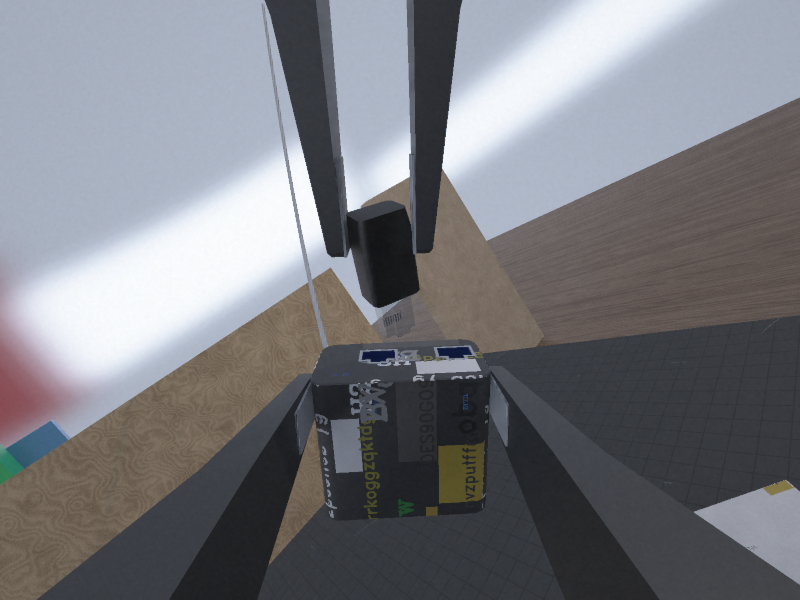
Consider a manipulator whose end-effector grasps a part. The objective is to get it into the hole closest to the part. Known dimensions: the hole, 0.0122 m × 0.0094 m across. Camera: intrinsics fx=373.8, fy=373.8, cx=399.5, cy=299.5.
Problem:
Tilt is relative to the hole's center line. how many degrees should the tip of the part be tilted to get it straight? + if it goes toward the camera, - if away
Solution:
+13.7°

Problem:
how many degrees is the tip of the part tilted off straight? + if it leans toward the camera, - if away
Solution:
-13.7°

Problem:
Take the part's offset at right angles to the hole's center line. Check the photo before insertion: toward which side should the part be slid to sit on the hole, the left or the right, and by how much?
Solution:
The left, 7.5 mm

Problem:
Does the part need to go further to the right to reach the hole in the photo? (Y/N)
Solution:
N

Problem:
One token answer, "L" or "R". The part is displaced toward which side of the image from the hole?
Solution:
R

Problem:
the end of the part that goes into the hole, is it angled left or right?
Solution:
right

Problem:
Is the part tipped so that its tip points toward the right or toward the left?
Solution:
Its tip points toward the right.

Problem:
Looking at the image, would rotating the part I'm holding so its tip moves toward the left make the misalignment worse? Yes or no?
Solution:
No

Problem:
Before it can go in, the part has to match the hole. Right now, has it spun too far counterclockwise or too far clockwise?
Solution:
counterclockwise
